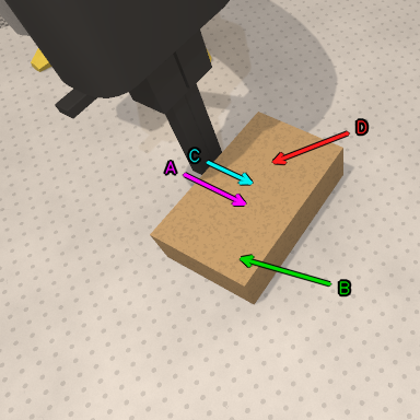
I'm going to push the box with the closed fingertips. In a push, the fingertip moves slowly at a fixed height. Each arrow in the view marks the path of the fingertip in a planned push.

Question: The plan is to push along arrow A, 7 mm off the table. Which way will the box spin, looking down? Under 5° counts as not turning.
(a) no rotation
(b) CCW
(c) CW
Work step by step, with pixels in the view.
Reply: The push goes from [185, 174] to [243, 203].
In the view, it goes mostly right.
The center of mass is at [256, 201]. Projected to the push's height, it's at [258, 208].
The push's line passes through the center of mass.
Pushing right, through the center of mass, slides it with almost no turn.
Answer: a
